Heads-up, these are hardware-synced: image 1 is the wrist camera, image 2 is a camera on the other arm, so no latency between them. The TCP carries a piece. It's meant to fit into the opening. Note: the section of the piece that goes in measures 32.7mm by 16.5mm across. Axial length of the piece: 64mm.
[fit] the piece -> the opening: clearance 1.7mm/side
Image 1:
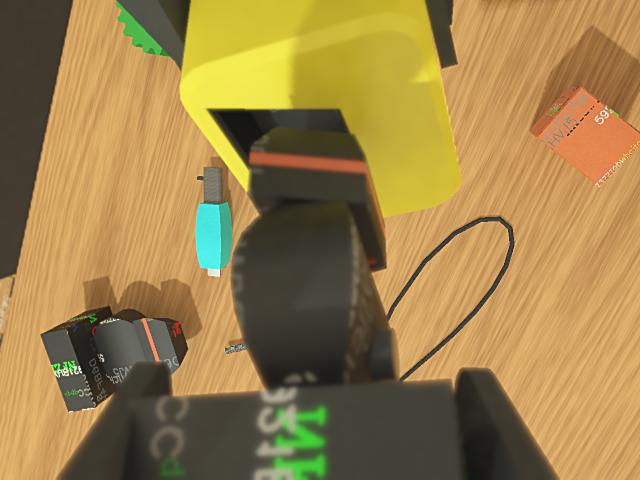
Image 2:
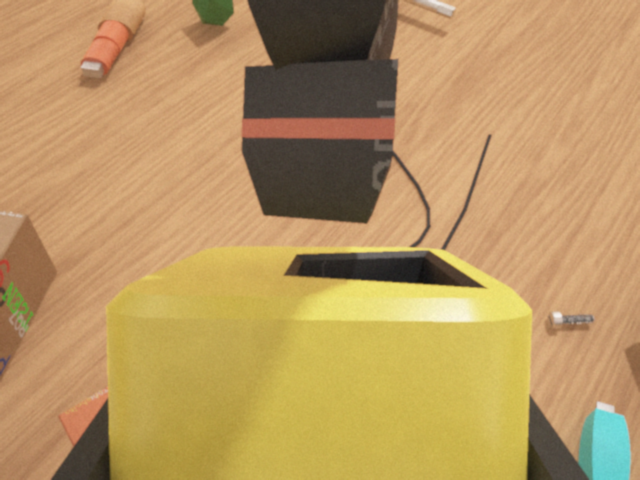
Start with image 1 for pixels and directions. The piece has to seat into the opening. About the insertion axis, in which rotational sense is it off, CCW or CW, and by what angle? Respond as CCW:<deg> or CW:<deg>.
CW:5

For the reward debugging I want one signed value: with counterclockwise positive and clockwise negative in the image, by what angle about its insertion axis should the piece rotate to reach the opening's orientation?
5°

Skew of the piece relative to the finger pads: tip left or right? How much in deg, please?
0 degrees

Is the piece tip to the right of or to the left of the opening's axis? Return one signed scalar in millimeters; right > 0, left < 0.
+4.5

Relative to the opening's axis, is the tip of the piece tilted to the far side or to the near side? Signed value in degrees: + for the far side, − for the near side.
0

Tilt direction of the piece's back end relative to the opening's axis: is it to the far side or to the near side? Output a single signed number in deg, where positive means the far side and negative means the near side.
0

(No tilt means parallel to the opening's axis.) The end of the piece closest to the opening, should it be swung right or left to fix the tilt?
It should be swung left.

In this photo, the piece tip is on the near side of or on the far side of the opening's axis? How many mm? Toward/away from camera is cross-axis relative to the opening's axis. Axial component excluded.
7.3 mm to the near side

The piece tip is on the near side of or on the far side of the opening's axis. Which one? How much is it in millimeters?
7.3 mm to the near side
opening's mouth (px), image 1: (304, 164)
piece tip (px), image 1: (328, 166)
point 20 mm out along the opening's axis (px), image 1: (306, 251)
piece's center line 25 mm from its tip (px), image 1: (327, 291)
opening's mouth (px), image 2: (370, 263)
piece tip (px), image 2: (322, 215)
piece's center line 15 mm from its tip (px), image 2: (328, 95)
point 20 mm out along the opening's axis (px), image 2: (372, 115)
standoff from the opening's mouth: 6.8 mm
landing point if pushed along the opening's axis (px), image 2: (322, 268)
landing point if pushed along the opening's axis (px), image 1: (327, 137)
